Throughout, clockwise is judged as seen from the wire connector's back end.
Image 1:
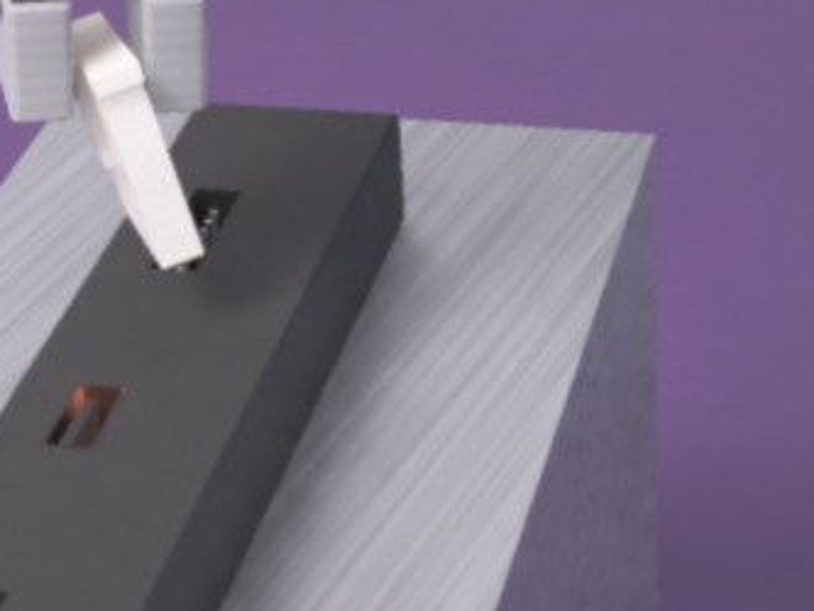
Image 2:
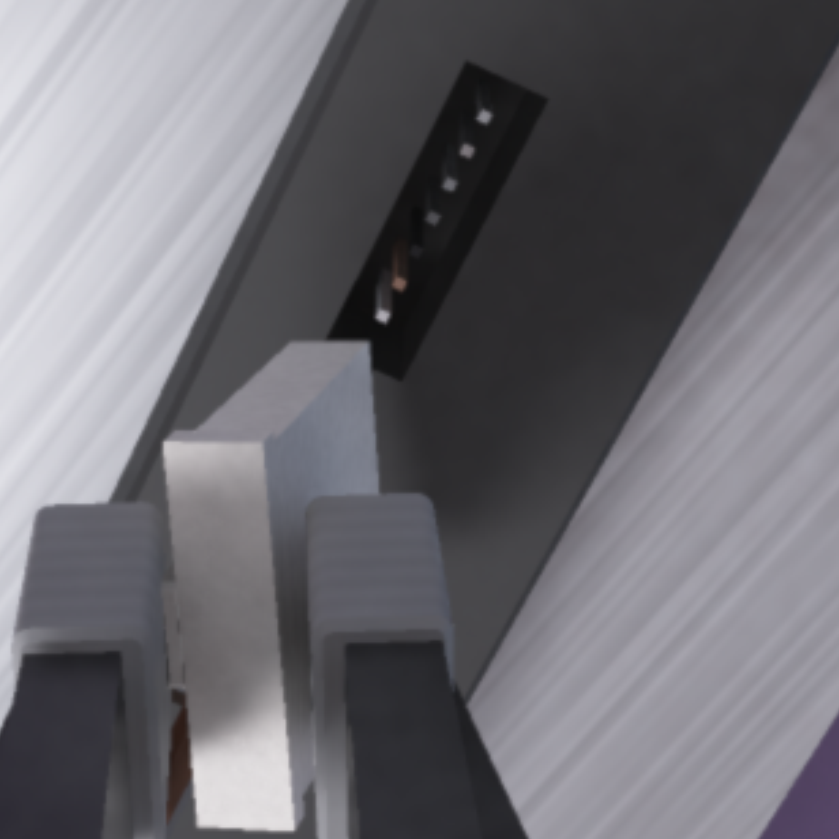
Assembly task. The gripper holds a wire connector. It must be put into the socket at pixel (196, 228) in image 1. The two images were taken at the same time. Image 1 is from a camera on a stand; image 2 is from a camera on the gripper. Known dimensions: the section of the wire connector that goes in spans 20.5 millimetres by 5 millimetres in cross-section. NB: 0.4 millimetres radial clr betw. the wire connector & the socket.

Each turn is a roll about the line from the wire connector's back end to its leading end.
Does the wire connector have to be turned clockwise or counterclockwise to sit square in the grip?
Clockwise

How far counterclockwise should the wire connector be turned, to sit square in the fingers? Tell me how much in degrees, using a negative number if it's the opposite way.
-3
